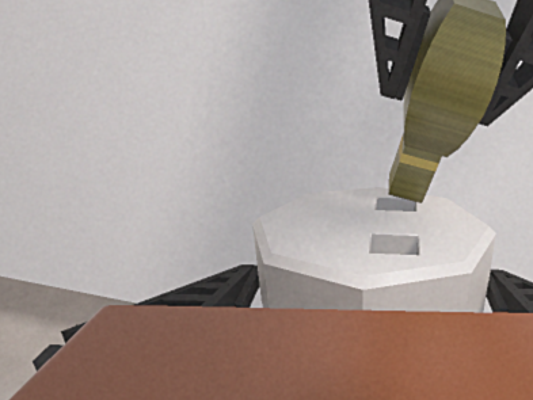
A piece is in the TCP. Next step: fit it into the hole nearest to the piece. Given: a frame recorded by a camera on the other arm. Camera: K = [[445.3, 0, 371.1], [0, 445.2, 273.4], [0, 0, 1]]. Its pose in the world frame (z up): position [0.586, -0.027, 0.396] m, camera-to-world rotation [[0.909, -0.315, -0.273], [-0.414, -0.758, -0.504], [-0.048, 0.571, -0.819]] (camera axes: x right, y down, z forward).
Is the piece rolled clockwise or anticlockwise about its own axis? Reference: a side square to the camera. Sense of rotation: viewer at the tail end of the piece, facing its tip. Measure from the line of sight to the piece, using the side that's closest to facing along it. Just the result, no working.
Anticlockwise
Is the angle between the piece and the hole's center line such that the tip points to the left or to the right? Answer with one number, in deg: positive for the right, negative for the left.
-15.2
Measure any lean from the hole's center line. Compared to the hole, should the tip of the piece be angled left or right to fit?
Right.
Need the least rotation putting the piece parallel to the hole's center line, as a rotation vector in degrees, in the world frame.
[-13, 8, 15]
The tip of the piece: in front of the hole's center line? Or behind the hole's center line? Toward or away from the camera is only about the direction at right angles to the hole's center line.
Behind
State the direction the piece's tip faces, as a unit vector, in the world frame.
[-0.64, -0.75, -0.16]
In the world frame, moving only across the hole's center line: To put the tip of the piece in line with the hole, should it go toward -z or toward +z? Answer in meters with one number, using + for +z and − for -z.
0.005
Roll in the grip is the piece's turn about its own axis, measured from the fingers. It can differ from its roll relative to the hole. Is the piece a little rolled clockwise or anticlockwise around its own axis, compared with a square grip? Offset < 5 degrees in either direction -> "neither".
neither
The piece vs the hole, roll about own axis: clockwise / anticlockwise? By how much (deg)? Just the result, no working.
Anticlockwise, 2.7 degrees
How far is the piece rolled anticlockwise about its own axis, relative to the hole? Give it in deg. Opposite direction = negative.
2.7
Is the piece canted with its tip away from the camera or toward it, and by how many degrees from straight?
Tip away from the camera, 15.6°
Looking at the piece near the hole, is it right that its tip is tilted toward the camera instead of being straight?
No
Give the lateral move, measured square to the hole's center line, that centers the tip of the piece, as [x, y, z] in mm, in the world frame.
[-2.1, 1.7, 5.3]
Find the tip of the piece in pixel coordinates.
[404, 189]
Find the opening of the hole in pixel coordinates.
[396, 203]
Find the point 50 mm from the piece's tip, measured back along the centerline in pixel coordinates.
[471, 15]
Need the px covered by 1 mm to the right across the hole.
3.3
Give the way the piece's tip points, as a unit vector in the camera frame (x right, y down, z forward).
[-0.26, 0.68, 0.68]
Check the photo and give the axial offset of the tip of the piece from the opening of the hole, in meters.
0.003 m
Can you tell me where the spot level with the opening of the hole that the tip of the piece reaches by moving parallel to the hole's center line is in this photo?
[404, 198]
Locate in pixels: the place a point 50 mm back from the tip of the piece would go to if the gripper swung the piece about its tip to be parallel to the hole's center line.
[415, 0]
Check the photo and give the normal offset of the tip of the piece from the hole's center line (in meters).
0.006 m
